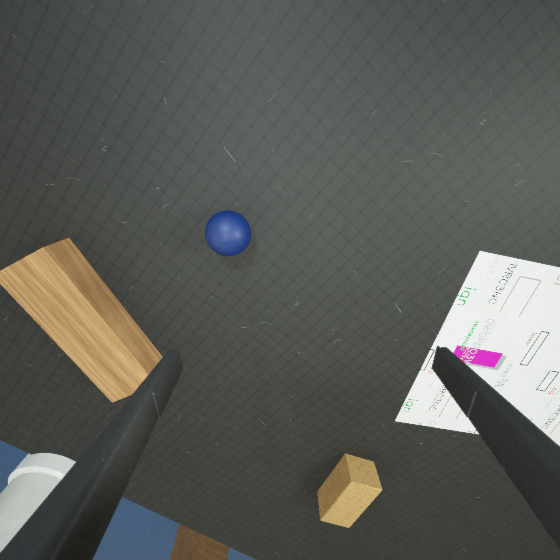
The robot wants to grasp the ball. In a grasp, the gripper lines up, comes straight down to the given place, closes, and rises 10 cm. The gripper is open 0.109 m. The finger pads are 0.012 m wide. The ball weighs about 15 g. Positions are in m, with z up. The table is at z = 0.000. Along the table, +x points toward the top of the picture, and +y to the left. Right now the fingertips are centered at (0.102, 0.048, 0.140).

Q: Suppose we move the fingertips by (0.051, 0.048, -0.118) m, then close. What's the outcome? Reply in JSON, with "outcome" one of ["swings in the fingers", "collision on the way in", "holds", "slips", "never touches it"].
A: {"outcome": "never touches it"}
